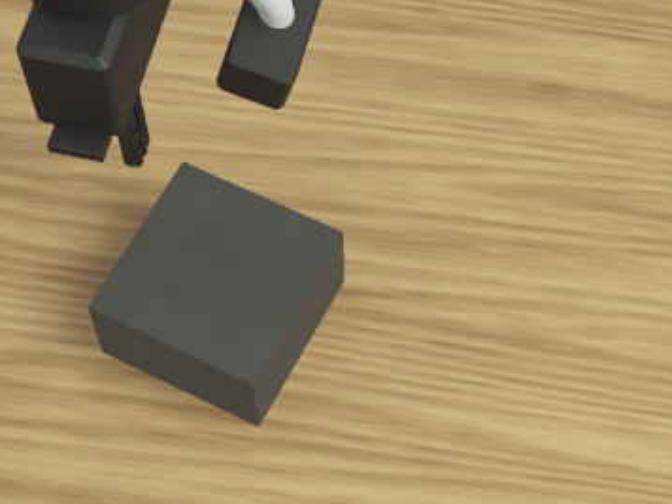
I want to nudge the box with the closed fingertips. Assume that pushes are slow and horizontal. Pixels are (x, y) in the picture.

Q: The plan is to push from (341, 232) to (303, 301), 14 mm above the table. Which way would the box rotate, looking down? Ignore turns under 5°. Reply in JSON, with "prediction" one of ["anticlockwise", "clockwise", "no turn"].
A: {"prediction": "clockwise"}
